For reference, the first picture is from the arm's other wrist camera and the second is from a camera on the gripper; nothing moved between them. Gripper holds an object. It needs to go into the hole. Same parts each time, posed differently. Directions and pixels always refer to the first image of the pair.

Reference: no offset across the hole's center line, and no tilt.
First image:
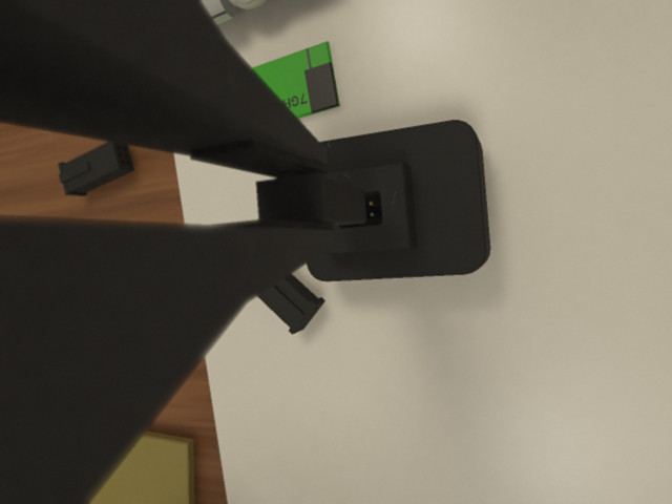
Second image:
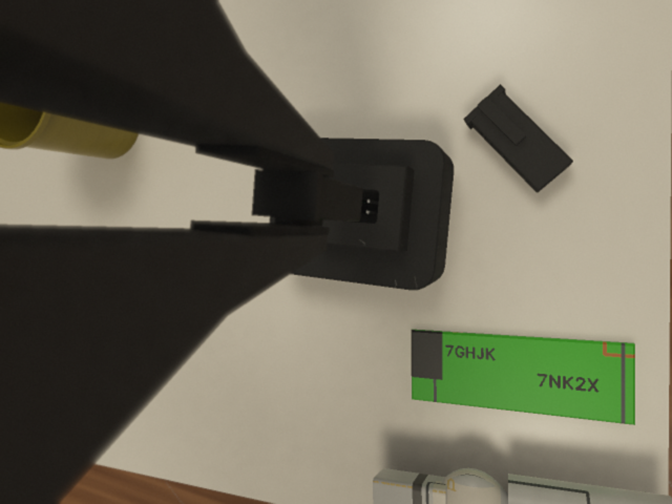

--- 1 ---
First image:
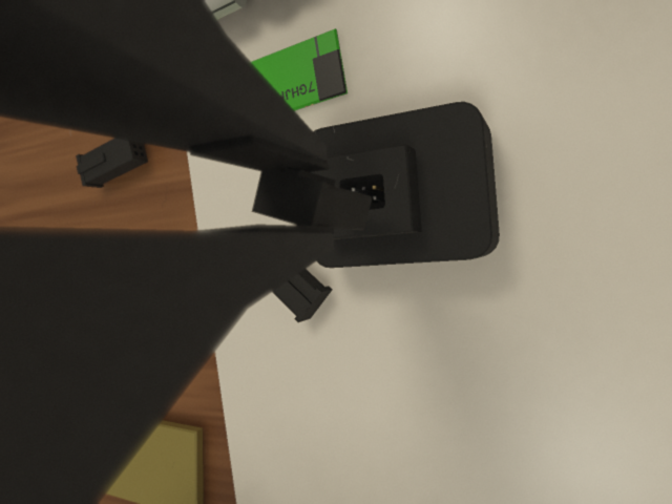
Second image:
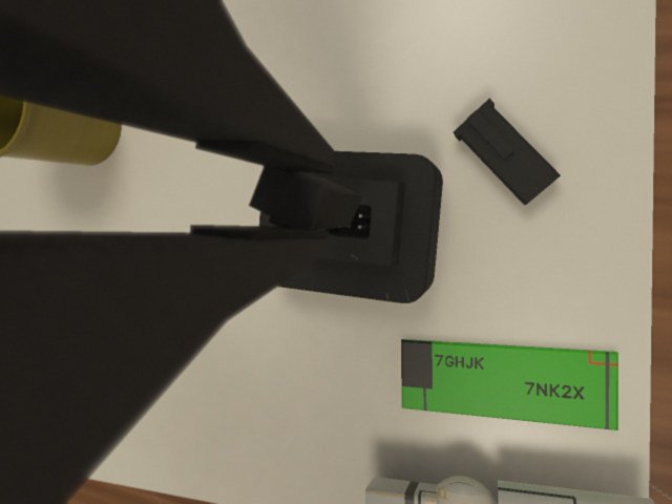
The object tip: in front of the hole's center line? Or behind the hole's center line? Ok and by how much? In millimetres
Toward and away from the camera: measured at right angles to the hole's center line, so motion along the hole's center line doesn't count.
In front, 1.4 mm
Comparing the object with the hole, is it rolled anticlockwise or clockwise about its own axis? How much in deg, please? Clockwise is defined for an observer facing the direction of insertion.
Clockwise, 19.7°
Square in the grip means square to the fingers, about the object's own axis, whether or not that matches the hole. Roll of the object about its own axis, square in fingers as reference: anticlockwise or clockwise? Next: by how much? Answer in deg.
Clockwise, 19.7°
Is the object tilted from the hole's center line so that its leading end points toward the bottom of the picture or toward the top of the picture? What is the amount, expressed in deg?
Down, 0.9°

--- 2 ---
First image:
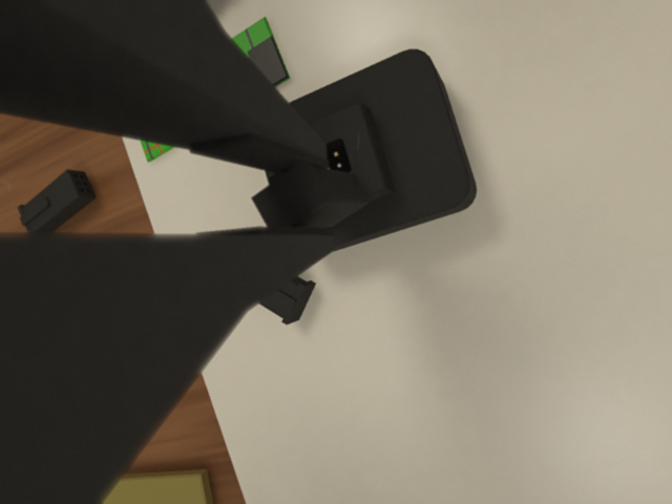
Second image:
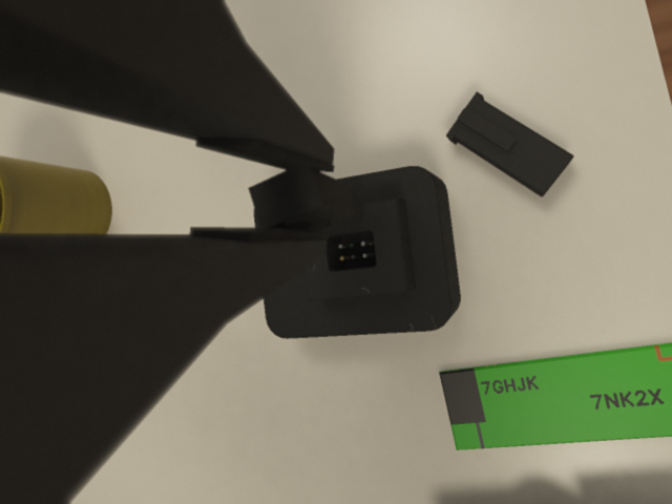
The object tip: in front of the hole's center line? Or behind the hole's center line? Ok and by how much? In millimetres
In front, 7.2 mm
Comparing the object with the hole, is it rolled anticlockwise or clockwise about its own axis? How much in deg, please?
Anticlockwise, 13.4°
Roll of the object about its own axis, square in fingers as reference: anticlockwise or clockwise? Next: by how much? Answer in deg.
Anticlockwise, 25.7°
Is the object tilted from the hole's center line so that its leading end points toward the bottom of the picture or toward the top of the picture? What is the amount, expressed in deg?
Up, 2.9°

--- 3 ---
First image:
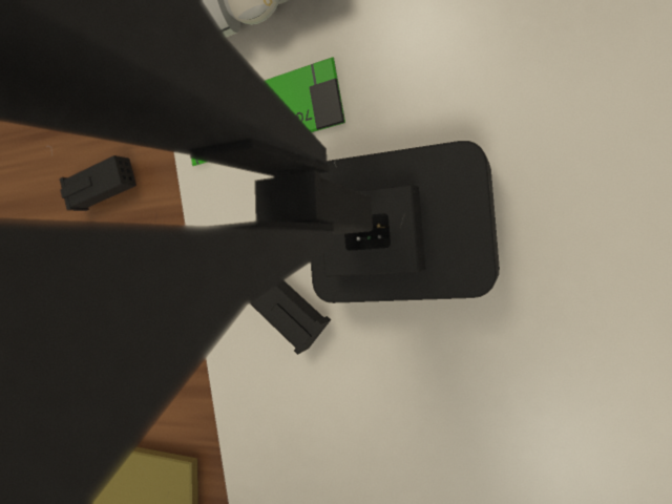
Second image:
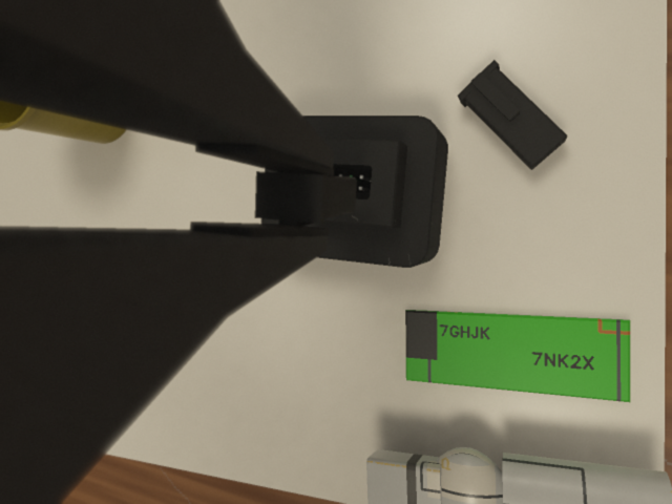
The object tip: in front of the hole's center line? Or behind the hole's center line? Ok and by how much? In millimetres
Behind, 0.9 mm
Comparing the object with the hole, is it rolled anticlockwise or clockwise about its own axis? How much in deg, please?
Clockwise, 0.1°
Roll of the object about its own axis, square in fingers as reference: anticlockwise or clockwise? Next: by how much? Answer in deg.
Anticlockwise, 0.2°
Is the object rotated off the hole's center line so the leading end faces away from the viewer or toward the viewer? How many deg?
Toward, 5.7°
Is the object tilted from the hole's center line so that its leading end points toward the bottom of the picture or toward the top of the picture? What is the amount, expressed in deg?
Down, 4.4°

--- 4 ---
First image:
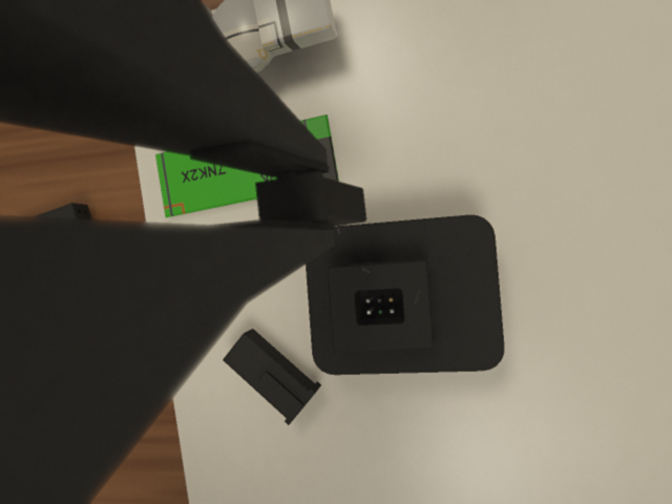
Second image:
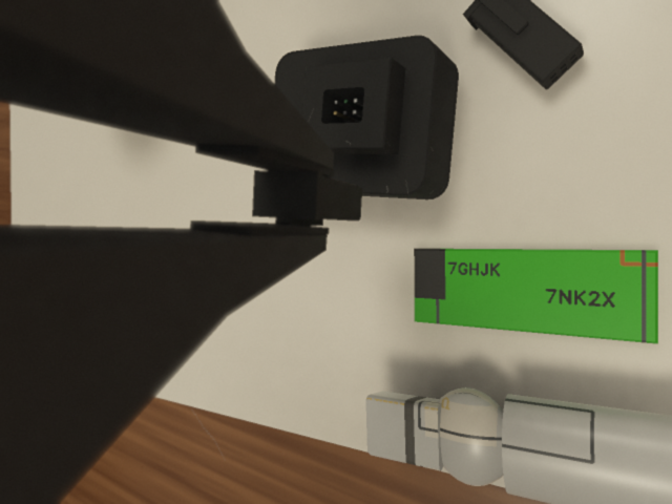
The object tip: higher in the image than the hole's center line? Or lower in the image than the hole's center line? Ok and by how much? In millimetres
Higher, 25.2 mm
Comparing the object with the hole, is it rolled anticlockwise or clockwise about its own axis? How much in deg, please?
Anticlockwise, 1.8°
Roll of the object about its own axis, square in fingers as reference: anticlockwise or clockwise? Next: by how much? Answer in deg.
Anticlockwise, 1.8°
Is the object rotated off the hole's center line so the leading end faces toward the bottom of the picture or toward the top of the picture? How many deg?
Up, 1.5°
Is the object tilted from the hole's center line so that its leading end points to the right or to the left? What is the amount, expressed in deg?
Right, 10.1°

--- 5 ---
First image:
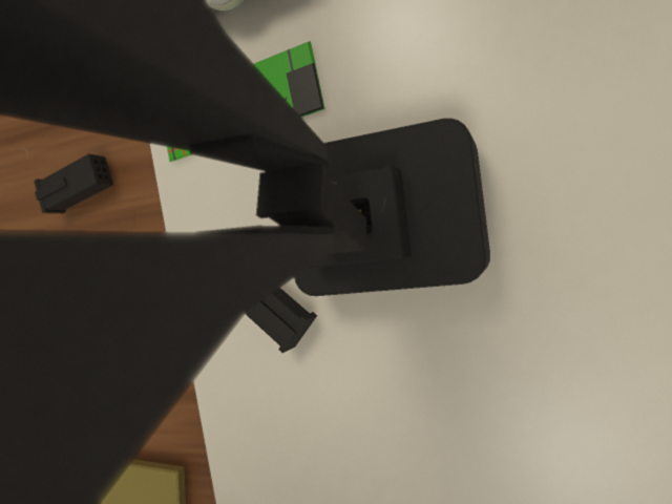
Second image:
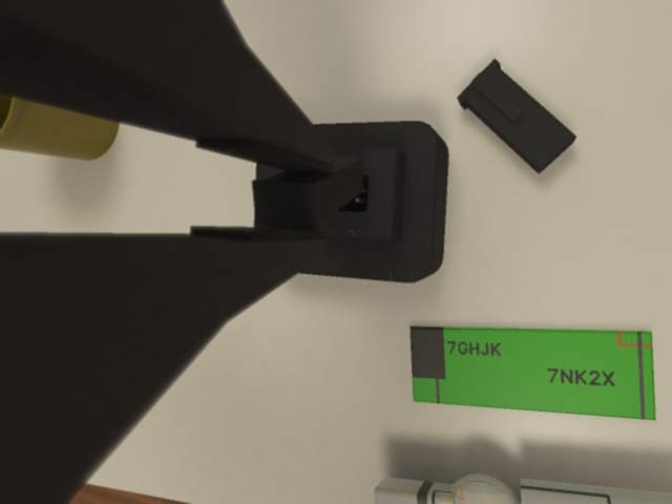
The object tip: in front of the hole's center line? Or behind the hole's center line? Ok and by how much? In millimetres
In front, 0.6 mm
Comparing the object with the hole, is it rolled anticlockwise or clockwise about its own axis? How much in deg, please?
Clockwise, 2.2°
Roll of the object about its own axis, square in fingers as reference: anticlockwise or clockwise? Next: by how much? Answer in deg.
0.0°
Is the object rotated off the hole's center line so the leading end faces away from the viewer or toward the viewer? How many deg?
Toward, 2.0°
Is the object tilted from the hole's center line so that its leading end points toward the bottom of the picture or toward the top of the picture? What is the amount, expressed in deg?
Down, 17.9°
